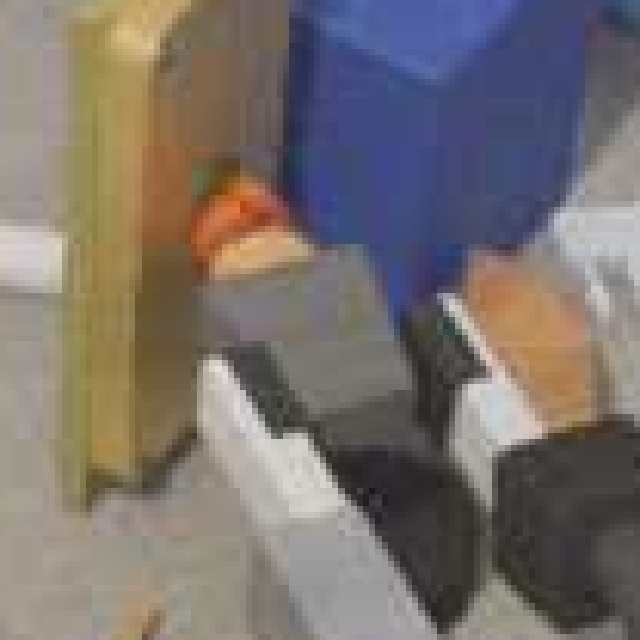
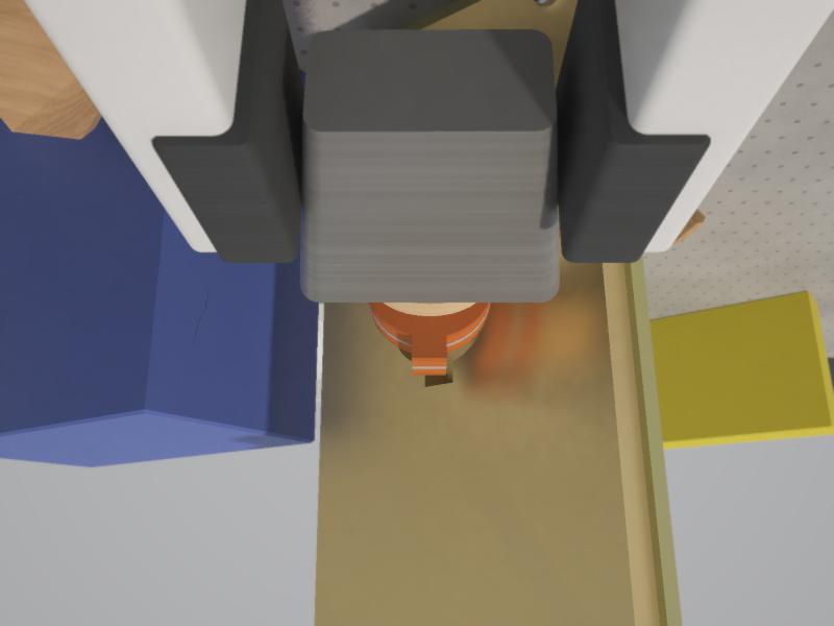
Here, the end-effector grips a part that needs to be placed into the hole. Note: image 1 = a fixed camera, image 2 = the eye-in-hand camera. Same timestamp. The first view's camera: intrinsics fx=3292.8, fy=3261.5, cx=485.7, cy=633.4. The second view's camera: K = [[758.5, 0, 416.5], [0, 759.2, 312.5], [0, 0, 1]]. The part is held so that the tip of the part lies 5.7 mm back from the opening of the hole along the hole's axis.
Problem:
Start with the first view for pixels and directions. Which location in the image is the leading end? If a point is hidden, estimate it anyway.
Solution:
x=233, y=221

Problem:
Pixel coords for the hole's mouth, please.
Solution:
x=214, y=205

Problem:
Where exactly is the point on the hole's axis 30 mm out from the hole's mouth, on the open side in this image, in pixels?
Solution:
x=343, y=261

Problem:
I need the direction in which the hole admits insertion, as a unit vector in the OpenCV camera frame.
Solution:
[-0.89, -0.41, 0.22]

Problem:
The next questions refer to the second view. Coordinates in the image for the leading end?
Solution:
x=429, y=299

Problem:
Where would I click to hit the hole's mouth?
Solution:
x=437, y=308

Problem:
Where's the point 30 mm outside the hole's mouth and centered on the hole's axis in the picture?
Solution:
x=322, y=257

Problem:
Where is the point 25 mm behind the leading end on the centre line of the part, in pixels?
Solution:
x=429, y=233

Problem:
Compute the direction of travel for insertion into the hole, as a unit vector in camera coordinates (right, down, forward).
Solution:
[0.58, 0.24, 0.77]

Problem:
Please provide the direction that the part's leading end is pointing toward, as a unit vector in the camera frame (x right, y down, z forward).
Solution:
[0.02, 0.35, 0.94]

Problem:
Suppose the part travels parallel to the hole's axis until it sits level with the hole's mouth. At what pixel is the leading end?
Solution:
x=448, y=308

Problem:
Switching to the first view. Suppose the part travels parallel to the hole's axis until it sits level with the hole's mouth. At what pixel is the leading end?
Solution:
x=209, y=210

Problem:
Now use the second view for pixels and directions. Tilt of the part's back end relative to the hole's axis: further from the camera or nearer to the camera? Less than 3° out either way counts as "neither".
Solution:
Nearer

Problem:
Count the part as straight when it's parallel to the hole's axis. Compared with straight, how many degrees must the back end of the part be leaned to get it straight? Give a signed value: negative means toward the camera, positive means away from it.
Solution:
+30°

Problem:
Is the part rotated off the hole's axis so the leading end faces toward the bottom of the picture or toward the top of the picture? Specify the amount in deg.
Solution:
19° down

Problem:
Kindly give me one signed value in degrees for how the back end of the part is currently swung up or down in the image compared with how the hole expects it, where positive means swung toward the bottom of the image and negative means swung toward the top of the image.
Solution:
-19°

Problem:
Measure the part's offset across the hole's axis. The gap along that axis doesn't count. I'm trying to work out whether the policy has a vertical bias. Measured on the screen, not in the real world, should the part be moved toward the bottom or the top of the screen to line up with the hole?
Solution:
Bottom

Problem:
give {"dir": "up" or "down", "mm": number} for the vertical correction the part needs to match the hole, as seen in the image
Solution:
{"dir": "down", "mm": 0.8}

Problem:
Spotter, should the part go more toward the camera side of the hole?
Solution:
No

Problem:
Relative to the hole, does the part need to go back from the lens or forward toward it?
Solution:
Back from the lens, 2.1 mm.

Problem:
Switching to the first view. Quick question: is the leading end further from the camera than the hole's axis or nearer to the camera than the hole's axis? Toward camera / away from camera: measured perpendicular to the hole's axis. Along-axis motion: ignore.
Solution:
Nearer

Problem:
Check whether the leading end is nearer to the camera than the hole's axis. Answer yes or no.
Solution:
Yes
